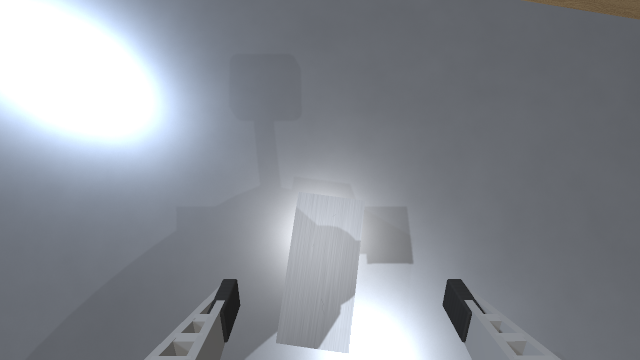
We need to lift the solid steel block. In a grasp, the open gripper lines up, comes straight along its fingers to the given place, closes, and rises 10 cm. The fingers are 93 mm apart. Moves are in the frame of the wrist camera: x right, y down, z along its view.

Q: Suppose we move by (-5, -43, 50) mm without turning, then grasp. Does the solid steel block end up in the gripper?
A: No
